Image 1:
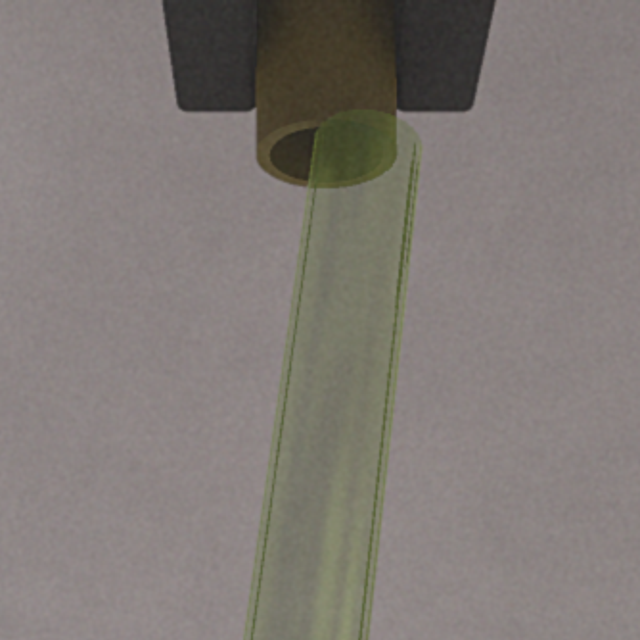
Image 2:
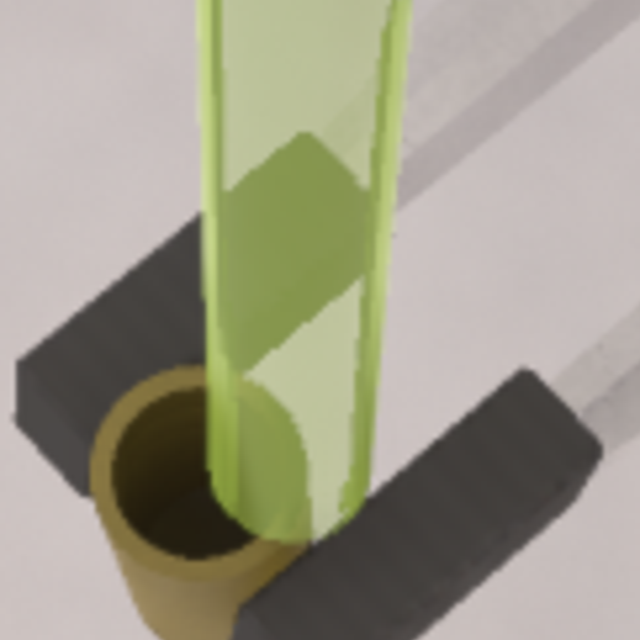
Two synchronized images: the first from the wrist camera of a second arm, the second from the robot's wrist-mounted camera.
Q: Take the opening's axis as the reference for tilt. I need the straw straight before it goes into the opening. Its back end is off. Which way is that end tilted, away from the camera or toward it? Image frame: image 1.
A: Toward the camera.
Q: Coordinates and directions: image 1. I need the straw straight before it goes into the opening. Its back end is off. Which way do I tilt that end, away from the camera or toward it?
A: Away from the camera.
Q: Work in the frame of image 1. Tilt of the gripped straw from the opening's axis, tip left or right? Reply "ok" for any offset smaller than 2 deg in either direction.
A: right
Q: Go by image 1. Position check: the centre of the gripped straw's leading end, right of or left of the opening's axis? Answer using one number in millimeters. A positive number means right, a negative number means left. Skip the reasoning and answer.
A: 4.0
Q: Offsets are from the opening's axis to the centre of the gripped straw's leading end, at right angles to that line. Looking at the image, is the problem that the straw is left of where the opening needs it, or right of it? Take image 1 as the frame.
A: It's right of it.
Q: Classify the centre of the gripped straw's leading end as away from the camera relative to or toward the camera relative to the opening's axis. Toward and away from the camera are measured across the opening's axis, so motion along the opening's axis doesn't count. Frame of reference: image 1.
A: toward
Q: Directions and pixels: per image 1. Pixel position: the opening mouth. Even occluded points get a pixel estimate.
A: [326, 155]
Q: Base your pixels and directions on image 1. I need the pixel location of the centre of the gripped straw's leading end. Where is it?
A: [368, 146]
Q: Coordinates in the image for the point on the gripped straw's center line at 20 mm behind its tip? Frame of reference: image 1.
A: [343, 338]
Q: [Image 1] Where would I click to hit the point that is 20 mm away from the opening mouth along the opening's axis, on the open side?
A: [327, 356]
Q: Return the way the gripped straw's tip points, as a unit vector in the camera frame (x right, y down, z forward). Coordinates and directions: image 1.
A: [0.12, -0.94, 0.31]
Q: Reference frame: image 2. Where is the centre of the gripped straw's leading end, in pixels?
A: [291, 466]
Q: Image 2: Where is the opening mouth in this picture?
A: [199, 473]
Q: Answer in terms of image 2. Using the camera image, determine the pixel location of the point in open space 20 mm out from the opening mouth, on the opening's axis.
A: [181, 398]
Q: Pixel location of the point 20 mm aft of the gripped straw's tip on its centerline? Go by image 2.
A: [295, 323]
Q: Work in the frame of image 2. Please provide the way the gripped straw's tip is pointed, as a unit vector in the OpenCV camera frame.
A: [-0.02, 0.31, 0.95]
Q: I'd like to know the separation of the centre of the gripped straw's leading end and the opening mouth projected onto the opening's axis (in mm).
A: 1.3
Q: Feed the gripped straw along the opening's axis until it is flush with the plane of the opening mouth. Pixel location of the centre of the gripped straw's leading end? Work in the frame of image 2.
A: [291, 471]
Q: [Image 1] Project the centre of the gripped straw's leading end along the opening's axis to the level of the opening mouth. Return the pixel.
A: [368, 132]
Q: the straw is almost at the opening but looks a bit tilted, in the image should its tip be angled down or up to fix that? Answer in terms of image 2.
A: its tip should be angled up.
